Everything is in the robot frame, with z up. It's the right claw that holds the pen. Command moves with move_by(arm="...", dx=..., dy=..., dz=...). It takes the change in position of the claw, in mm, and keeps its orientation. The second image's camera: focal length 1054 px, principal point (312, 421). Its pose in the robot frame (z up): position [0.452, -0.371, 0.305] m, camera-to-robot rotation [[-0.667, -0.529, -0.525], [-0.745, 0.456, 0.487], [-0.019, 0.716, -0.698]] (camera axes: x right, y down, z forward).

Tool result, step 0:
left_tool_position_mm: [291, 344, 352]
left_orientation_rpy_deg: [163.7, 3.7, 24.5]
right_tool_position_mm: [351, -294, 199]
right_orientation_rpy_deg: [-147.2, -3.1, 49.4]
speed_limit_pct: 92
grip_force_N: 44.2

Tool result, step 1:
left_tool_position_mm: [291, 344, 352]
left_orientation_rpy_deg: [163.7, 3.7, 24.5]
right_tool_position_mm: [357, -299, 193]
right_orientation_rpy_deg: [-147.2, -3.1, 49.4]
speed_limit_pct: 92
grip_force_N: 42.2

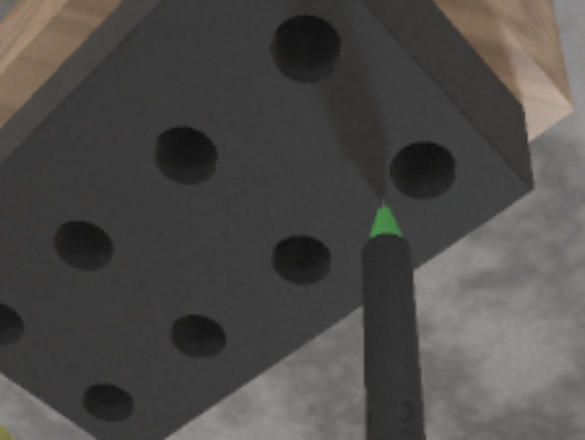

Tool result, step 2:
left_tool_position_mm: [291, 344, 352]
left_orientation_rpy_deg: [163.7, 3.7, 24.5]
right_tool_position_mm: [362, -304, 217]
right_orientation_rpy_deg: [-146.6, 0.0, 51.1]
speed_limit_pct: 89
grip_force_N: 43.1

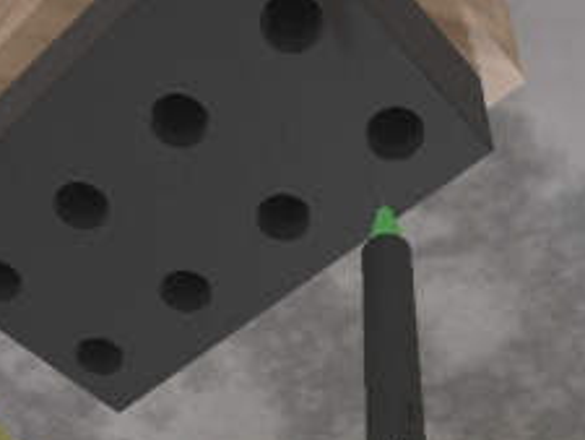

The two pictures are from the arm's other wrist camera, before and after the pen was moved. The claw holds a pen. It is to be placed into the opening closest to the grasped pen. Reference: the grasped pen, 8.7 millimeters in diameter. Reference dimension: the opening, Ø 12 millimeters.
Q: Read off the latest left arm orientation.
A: [163.7, 3.7, 24.5]
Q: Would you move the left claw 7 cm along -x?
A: move_by(arm="left", dx=-70, dy=0, dz=0)
